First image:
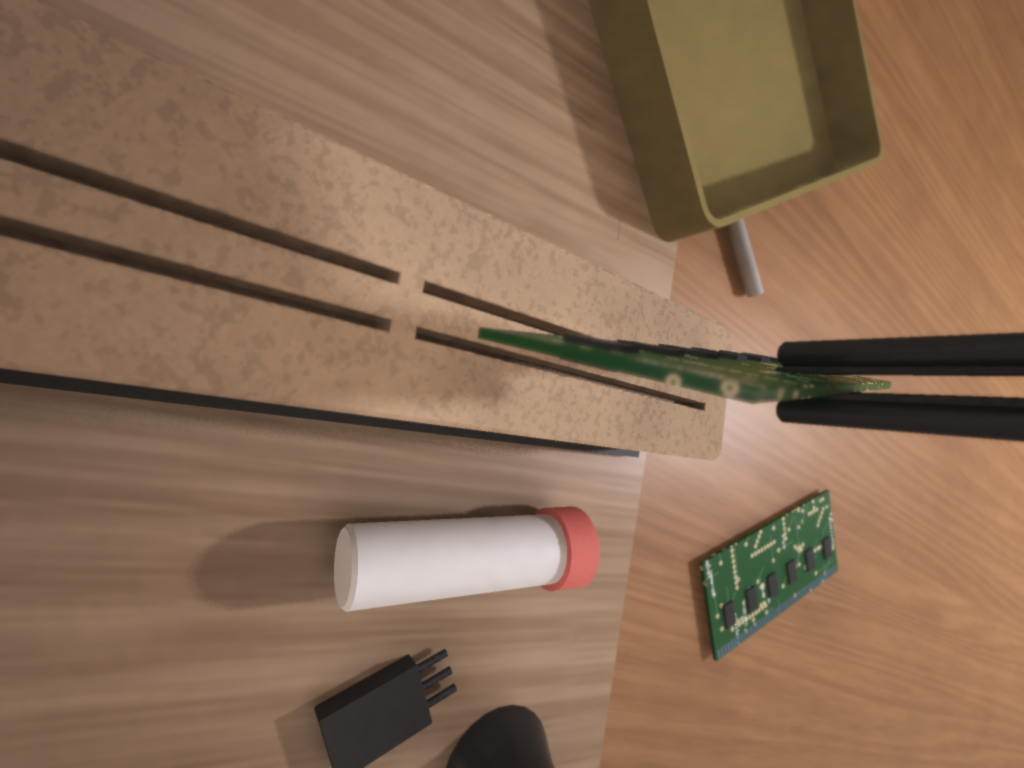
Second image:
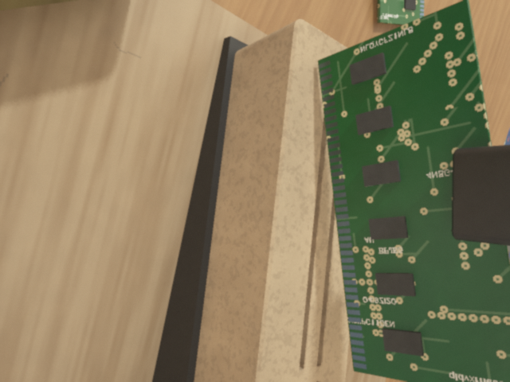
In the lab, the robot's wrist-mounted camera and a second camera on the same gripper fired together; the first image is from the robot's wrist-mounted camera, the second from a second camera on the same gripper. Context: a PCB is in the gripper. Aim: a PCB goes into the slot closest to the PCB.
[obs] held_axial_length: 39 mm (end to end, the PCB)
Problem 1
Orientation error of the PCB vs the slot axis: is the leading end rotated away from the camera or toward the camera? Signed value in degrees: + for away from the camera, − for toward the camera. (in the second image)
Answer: -10.6
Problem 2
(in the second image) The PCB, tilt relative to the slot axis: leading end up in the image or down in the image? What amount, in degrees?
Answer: down, 7.9°
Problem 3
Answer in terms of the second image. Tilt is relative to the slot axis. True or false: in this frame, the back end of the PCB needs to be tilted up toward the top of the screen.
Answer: False
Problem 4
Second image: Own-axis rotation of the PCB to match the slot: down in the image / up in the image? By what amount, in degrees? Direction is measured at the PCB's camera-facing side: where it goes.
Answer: up, 9.0°
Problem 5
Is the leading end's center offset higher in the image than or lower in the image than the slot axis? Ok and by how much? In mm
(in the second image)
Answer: higher, 2.1 mm
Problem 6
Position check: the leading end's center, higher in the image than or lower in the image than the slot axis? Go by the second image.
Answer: higher
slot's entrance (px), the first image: [602, 344]
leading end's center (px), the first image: [633, 346]
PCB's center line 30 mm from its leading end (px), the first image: [788, 376]
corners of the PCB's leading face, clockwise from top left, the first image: [488, 328], [714, 350], [713, 356], [487, 338]
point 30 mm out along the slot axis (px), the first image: [738, 339]
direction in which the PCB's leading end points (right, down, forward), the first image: [-0.71, -0.21, 0.67]
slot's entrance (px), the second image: [316, 215]
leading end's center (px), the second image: [335, 209]
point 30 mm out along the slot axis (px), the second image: [414, 221]
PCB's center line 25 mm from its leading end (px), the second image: [429, 199]
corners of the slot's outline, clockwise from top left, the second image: [328, 78], [332, 80], [304, 362], [300, 363]
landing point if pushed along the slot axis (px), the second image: [317, 209]
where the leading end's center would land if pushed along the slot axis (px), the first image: [608, 347]
